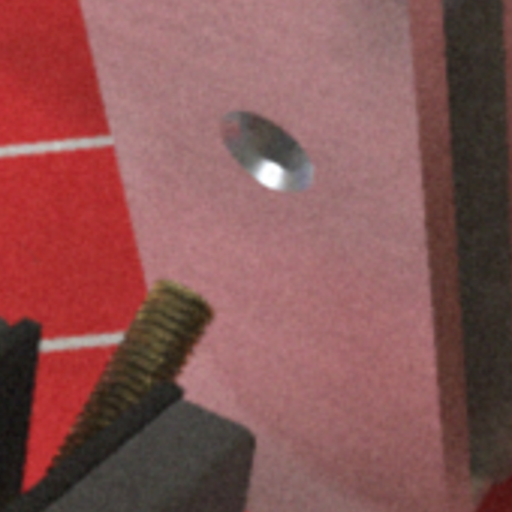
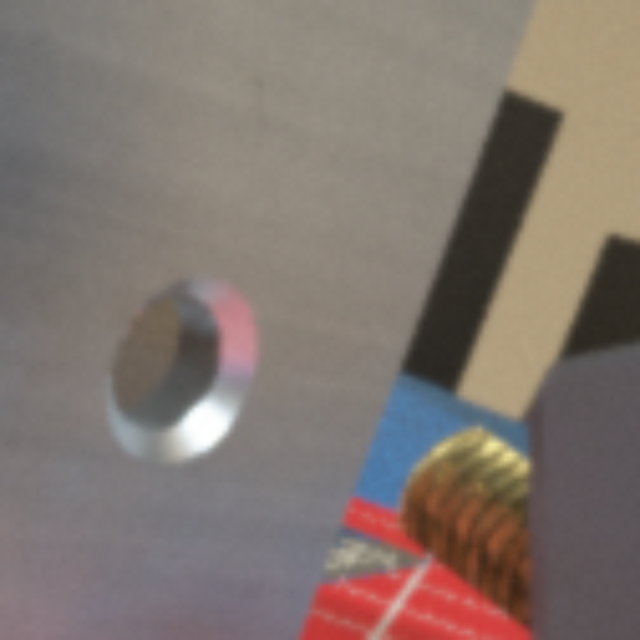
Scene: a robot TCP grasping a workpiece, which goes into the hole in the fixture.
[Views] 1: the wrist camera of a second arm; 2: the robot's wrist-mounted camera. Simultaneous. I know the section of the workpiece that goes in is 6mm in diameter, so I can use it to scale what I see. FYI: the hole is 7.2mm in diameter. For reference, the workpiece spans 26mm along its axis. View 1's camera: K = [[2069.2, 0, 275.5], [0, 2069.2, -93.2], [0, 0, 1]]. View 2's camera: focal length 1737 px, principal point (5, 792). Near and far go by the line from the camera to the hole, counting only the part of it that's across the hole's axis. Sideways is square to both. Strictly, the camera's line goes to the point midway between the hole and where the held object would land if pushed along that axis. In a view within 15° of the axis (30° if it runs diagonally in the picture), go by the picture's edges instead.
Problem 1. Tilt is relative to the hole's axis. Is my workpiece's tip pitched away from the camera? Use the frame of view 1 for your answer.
No.
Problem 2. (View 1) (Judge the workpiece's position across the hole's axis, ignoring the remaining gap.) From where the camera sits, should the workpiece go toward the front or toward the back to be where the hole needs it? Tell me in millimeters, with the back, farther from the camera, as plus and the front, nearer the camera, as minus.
+1.2 mm
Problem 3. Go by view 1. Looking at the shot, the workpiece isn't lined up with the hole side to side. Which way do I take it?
Left
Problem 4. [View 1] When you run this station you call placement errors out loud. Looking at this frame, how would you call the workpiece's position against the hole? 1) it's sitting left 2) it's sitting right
2
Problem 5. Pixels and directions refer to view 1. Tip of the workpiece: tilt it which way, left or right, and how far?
7.0° to the right
